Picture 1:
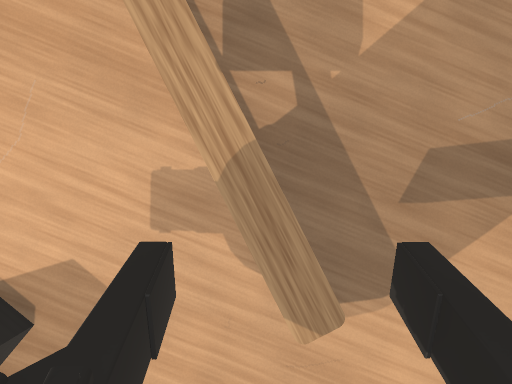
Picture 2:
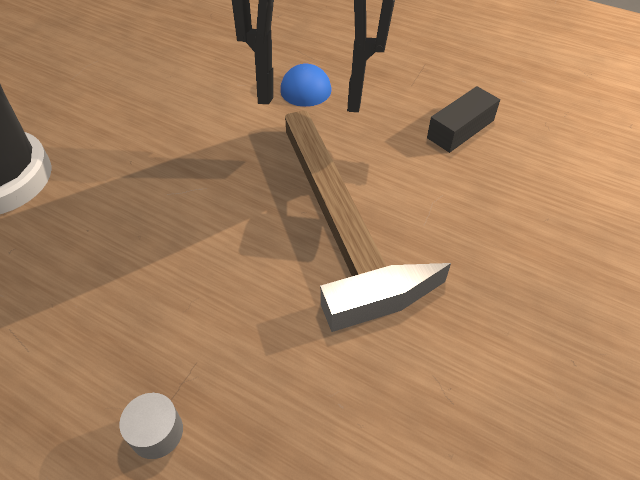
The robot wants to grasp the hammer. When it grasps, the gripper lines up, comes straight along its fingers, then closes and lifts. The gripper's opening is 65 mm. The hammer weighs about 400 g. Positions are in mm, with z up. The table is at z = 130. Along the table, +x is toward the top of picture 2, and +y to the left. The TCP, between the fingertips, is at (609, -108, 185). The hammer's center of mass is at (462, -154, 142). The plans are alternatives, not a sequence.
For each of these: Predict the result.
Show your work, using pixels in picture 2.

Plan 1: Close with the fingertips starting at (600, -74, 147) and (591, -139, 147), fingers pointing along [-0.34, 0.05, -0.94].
Open fingertips: (271, 146) and (344, 153)
Their height above the table: 17 mm
Way in: clear.
The fingers overlap it by 5 mm from their tips.
They meet a corner or a slope.
That's too steep for friction to hold.
Answer: It slips out of the fingers as they lift.

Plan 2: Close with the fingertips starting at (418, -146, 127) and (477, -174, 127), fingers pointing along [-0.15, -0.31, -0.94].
Open fingertips: (361, 342) and (394, 274)
Their height above the table: -3 mm
Way in: a finger hits the hammer at (336, 312).
Answer: A finger hits the hammer on the way in.

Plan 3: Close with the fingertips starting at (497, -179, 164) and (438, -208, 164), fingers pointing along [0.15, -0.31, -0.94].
Open fingertips: (403, 223) and (453, 289)
Their height above the table: 34 mm
Way in: clear.
Between the pads: nothing. They close 7 mm short of it.
Answer: The fingers miss it, and close on air.

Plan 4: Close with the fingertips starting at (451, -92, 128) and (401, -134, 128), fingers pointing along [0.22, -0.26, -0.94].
Open fingertips: (286, 302) and (344, 364)
Their height above the table: -2 mm
Way in: a finger hits the table at (341, 382).
Answer: A finger hits the table on the way in.

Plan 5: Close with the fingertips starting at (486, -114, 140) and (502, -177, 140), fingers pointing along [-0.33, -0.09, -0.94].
Open fingertips: (315, 255) and (396, 238)
Their height above the table: 10 mm
Way in: clear.
The fingers overlap it by 12 mm from their tips.
Width at the pads: 23 mm
Once gripped, the pads press on it head-on.
Weight: about 400 g
Center of mass: (370, 280)
The pads can hold that.
Answer: It's held firmly, and lifts cleanly.

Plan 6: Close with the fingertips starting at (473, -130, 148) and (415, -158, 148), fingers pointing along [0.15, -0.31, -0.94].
Open fingertips: (337, 262) and (381, 332)
Their height above the table: 18 mm
Way in: clear.
The fingers overlap it by 10 mm from their tips.
Width at the pads: 26 mm
Once gripped, the pads press on it head-on.
Weight: about 400 g
Center of mass: (370, 280)
The pads can hold that.
Answer: It's held firmly, and lifts cleanly.
